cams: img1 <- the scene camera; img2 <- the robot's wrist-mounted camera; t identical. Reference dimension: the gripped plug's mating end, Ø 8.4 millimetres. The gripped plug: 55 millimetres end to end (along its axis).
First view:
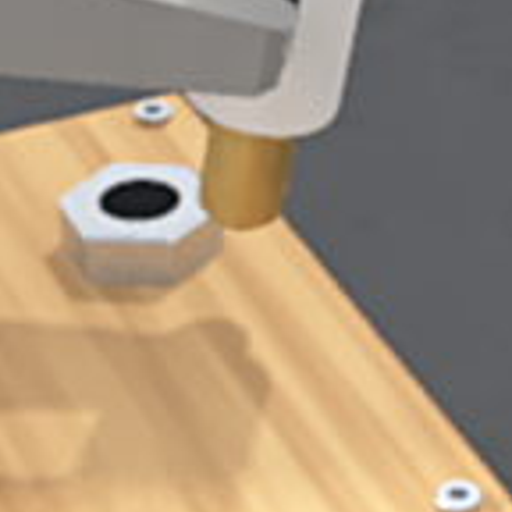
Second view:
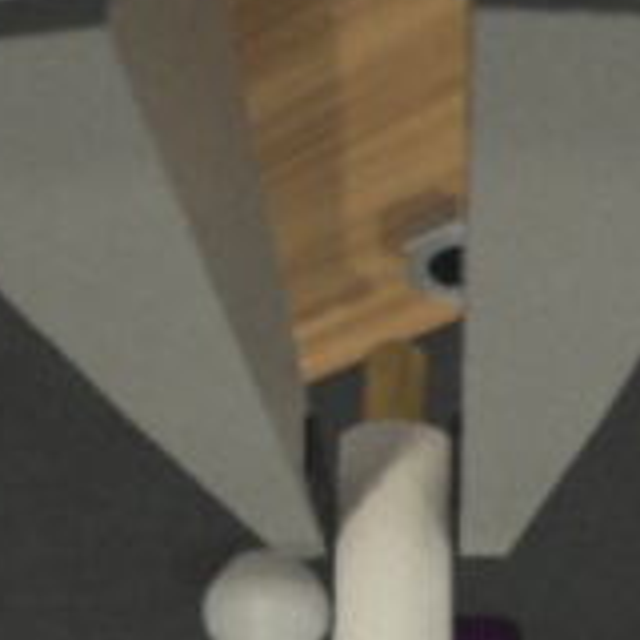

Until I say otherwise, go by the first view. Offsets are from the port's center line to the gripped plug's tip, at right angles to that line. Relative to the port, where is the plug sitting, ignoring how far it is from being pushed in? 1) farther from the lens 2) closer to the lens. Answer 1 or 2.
2
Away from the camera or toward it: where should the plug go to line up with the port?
Away from it
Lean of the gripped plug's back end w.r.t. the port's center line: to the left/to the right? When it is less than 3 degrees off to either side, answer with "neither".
right
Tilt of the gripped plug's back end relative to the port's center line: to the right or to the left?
right
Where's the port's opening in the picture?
[139, 200]
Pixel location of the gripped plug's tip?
[237, 213]
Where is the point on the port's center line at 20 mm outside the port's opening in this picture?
[128, 24]
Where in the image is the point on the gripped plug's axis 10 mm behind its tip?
[253, 127]
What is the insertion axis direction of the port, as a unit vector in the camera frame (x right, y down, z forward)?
[0.04, 0.81, 0.58]
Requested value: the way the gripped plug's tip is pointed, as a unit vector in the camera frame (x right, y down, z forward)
[-0.15, 0.77, 0.61]
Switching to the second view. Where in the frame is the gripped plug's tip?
[396, 350]
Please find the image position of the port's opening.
[459, 267]
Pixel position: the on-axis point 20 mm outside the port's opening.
[462, 386]
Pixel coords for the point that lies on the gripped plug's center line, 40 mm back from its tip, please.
[392, 631]
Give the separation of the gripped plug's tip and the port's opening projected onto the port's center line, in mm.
4.7 mm
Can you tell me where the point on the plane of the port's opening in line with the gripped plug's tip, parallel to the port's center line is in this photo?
[396, 324]
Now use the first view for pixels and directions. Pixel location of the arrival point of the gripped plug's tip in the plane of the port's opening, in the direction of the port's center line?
[238, 254]
